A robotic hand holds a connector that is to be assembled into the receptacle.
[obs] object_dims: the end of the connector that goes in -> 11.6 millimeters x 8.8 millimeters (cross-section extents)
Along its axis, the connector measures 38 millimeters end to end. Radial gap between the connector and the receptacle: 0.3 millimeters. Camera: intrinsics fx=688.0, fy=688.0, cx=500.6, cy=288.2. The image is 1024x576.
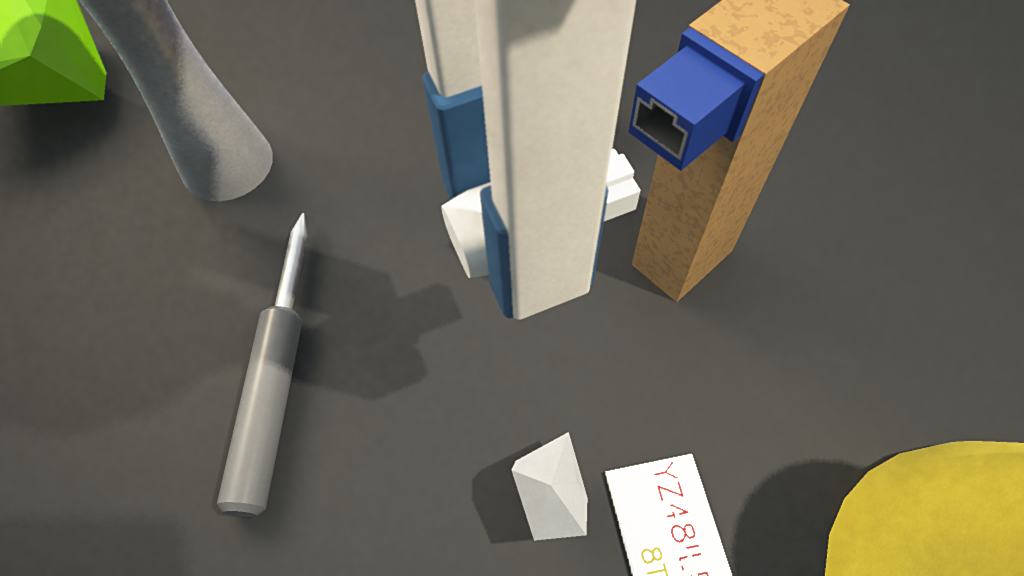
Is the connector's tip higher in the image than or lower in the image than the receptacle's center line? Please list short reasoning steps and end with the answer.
Tip at (625,178), receptacle at (659,128)
Gap along the axis ≈ 13.6 mm
Pushed straight in, it lands at (669,143)
Its miss has a component of 17.5 px down in the image
Scale that way ≈ 4.67 px/mm
Offset = 17.5 / 4.67 = 3.7 mm
=> lower
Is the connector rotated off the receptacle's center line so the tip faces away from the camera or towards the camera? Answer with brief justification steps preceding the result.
If it were straight, the connector would be seen about 60° from end-on
It's seen about 69° from end-on
Its back end leans 69 - 60 = 9° away from the camera, so its tip points towards the camera
=> towards
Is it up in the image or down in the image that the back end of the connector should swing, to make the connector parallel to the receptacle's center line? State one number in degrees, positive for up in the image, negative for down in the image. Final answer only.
-18
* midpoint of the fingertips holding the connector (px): (514,230)
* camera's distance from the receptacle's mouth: 15.5 cm
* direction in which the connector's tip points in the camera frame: [0.92, -0.36, 0.14]
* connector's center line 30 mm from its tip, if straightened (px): (520,264)
